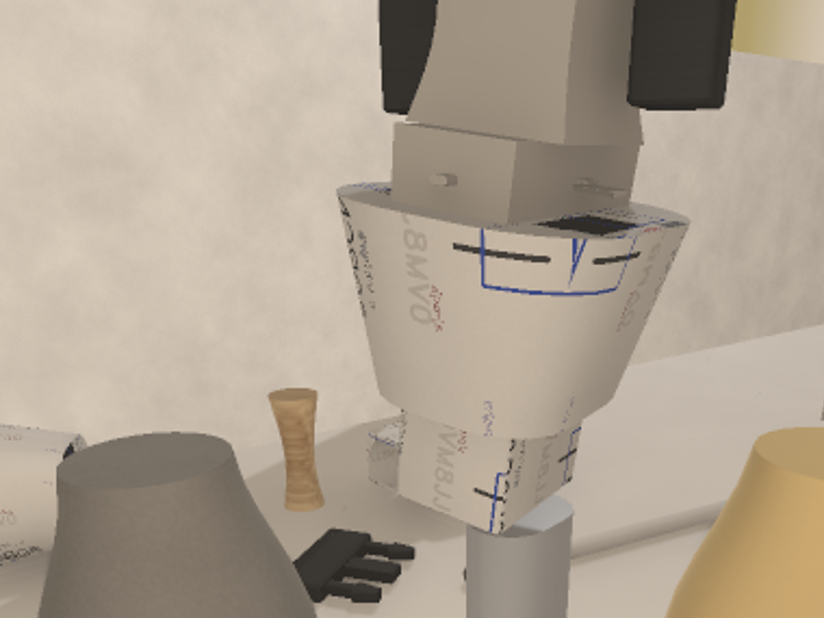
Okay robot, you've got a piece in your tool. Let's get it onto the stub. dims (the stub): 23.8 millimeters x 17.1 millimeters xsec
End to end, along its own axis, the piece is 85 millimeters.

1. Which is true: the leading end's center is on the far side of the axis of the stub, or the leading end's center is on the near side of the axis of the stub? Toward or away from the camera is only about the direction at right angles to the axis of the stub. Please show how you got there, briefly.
Leading end at [487, 486], stub at [520, 512]
Gap along the axis ≈ 9.4 mm
Pushed straight on, it lands at [487, 532]
Its miss has a component of 20.4 px to the near side
Scale that way ≈ 2.2 px/mm
Offset = 20.4 / 2.2 = 9.3 mm
=> near side

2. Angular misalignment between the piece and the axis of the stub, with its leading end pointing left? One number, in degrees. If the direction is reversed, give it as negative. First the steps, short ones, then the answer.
Leading end at [487, 486]
50 mm back along its center line: [523, 190]
If it were straight, that would be at [489, 186]
The difference has a component of 33.8 px right
At about 6.58 px/mm, that's 33.8 / 6.58 = 5.1 mm
Its rear end leans asin(5.1 / 50) = 6° that way, so its leading end points left
=> 6

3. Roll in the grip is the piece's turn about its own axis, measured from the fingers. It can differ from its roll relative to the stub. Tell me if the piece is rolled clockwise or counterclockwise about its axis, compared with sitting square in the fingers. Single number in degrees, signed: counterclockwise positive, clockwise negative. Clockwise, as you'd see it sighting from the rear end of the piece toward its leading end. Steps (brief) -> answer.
Across its leading end, its midline runs from [439, 467] to [539, 505]
Square in the fingers, that would run from [435, 470] to [542, 502]
So it's rolled about 7° clockwise
=> -7

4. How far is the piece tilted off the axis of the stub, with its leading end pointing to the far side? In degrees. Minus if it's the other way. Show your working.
If it were straight, the piece would be seen about 68° from end-on
It's seen about 63° from end-on
Its rear end leans 68 - 63 = 5° to the near side, so its leading end points to the far side
=> 5

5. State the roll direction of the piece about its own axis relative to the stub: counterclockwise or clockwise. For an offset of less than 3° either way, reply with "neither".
counterclockwise

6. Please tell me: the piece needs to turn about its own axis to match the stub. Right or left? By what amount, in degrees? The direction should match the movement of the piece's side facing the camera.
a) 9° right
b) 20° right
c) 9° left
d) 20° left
c

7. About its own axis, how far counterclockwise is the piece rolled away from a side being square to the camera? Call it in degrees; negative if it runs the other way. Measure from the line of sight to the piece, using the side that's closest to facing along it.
-29
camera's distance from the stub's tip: 14.9 cm
